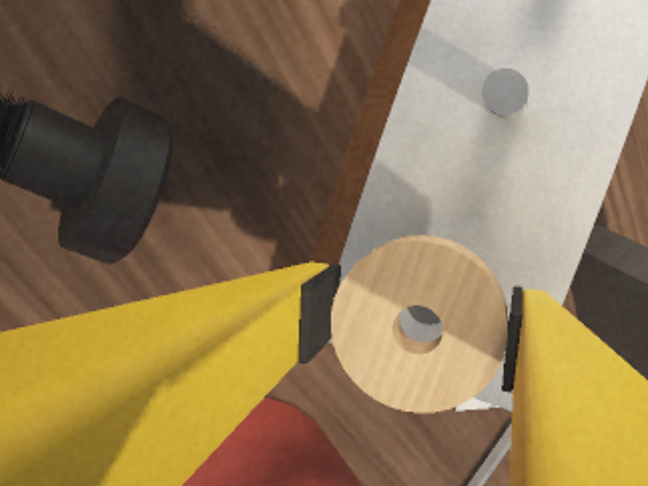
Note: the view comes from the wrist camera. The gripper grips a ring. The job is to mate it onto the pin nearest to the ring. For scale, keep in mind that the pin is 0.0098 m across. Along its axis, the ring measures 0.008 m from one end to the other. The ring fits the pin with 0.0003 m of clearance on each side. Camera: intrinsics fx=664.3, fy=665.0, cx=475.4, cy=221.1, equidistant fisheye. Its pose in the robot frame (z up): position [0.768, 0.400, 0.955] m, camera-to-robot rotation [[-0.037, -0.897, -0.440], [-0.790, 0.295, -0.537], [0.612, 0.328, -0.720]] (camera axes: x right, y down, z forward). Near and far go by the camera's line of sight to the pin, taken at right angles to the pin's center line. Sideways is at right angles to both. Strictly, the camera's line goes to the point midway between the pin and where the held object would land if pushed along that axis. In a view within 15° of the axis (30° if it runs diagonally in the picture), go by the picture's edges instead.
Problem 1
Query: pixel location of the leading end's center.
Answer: (423, 319)

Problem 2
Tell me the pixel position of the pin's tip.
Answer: (428, 303)

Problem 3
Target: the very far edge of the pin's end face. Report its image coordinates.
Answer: (418, 321)

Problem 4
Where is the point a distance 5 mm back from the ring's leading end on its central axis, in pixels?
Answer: (419, 325)

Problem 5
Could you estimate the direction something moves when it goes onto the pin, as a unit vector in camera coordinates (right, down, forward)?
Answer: [0.07, -0.12, 0.99]

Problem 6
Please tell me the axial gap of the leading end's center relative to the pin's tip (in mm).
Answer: 0.3

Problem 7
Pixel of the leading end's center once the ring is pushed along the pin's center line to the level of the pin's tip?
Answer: (423, 318)

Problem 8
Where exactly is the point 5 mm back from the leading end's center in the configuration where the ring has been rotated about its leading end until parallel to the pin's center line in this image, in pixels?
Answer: (419, 325)

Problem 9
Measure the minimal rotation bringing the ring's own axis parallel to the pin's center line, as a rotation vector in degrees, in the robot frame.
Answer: [0, 0, 0]

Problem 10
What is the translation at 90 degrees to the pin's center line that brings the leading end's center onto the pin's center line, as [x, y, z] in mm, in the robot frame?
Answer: [3.3, -1.7, 0.0]

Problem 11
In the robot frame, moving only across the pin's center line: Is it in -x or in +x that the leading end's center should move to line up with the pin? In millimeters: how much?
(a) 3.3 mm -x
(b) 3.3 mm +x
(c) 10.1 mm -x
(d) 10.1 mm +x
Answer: b

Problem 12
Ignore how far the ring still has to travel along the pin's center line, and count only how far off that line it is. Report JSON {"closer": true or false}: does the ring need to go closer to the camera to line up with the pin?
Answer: {"closer": true}

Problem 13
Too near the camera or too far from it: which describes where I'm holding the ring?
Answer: Too far from it.
